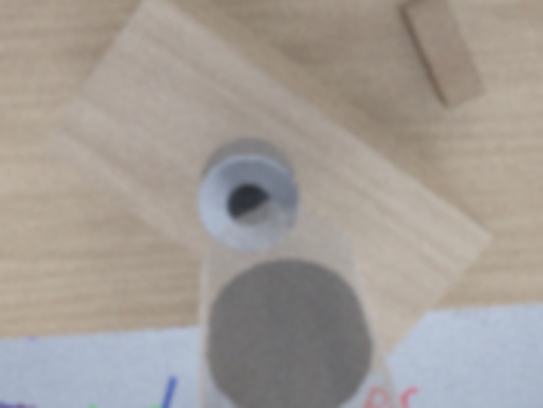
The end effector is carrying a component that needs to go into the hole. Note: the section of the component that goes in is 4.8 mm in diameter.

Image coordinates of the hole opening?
(248, 205)
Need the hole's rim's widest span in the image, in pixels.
45 px
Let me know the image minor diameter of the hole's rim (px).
42 px
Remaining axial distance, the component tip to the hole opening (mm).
1.9 mm
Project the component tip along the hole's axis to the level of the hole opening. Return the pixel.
(269, 205)
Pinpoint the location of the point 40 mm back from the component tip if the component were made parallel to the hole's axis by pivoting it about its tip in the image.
(282, 332)
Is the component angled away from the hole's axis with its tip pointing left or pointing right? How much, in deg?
Left, 1°
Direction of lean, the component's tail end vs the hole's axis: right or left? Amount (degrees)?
Right, 1°
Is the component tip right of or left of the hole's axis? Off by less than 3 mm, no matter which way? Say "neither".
Right
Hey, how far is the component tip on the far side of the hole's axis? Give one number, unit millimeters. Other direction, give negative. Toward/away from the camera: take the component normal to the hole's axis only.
0.3
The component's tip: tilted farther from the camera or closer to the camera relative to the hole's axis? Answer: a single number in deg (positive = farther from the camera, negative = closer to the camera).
-5
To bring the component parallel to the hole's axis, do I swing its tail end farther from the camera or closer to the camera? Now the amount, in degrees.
Closer, 5°
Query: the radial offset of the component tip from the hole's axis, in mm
3.7 mm
